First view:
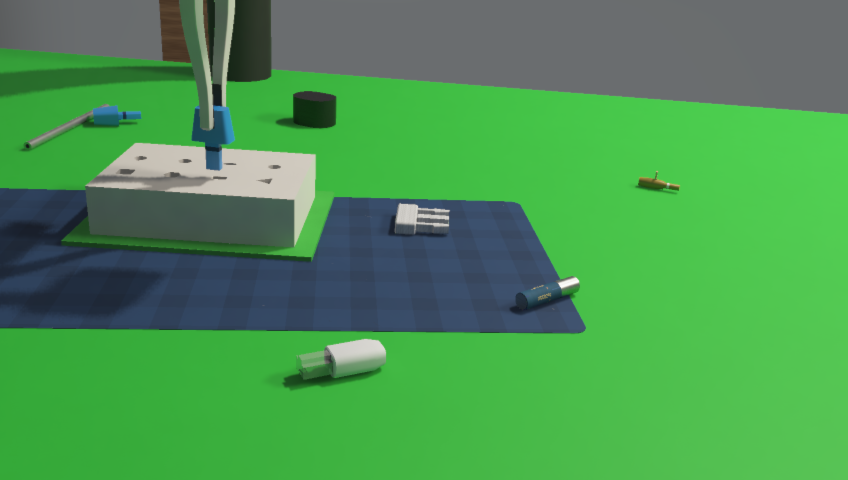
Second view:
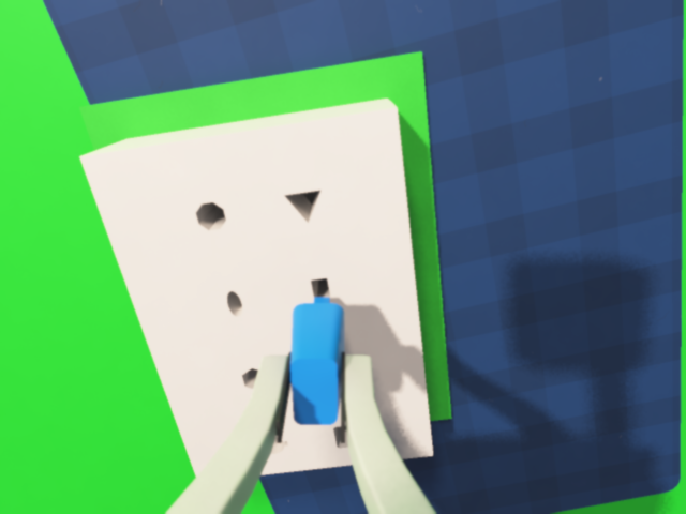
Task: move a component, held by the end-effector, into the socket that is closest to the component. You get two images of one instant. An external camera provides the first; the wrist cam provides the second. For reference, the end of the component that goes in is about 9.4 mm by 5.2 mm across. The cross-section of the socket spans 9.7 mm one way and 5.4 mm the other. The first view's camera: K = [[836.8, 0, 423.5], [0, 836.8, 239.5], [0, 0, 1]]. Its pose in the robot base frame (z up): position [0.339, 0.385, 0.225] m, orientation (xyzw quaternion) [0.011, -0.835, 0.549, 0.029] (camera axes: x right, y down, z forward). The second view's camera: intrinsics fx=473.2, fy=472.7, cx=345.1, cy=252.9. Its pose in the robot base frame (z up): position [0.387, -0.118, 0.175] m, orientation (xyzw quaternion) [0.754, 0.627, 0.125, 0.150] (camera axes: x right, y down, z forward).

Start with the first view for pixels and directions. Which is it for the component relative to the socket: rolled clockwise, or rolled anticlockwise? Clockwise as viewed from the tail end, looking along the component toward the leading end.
Clockwise
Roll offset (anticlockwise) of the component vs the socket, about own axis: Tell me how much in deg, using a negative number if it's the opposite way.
-9
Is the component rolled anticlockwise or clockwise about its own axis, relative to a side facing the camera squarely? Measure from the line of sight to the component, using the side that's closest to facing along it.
Clockwise
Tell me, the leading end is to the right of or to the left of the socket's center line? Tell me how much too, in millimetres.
Left, 3 mm
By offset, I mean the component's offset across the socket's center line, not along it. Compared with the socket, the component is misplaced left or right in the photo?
Left
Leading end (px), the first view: (214, 168)
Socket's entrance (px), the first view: (219, 177)
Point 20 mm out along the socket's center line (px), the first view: (218, 148)
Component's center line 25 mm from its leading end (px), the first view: (212, 132)
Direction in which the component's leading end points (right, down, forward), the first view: [-0.06, 0.92, 0.40]
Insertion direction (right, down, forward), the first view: [-0.06, 0.92, 0.40]
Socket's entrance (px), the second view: (321, 292)
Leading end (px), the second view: (322, 309)
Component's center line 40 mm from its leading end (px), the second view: (314, 390)
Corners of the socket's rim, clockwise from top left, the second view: (310, 280), (327, 278), (331, 304), (315, 306)
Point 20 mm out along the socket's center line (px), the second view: (318, 324)
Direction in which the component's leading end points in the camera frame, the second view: [0.00, -0.38, 0.92]
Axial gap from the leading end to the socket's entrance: 6 mm
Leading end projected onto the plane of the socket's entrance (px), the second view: (323, 300)
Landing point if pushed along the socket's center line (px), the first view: (214, 177)
